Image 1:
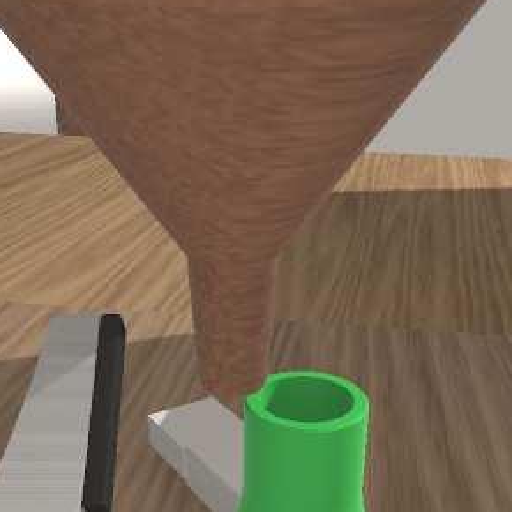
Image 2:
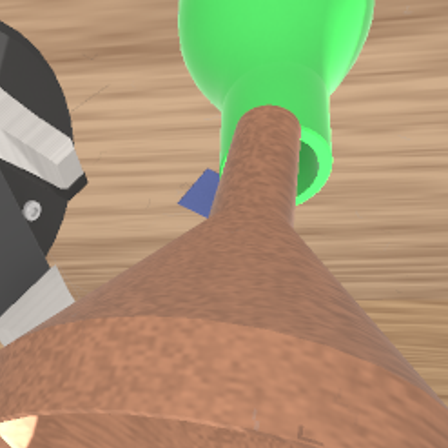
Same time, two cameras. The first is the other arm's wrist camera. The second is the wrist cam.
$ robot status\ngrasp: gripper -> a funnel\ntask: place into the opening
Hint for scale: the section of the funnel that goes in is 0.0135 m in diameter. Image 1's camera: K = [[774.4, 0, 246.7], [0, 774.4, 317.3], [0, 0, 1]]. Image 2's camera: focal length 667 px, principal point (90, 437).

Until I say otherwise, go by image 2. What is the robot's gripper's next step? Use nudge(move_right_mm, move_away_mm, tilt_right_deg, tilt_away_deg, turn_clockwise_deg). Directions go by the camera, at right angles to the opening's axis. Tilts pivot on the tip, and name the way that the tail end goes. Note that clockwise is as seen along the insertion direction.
nudge(1.1, 11.9, 8, 0, 0)
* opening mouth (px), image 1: (306, 398)
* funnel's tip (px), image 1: (232, 377)
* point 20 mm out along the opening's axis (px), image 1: (311, 282)
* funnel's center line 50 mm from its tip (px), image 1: (232, 54)
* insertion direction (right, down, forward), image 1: [-0.01, 0.92, 0.39]
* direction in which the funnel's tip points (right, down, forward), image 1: [-0.01, 0.86, 0.51]
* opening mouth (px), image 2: (274, 172)
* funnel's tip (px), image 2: (267, 133)
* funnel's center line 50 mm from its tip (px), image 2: (218, 391)
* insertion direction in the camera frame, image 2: [0.11, -0.89, 0.43]
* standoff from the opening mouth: 3.8 mm
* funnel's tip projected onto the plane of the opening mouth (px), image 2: (267, 117)
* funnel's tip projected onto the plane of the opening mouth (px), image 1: (232, 398)

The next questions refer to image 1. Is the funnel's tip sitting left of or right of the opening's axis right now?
left

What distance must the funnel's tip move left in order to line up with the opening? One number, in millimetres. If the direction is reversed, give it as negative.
-11.9
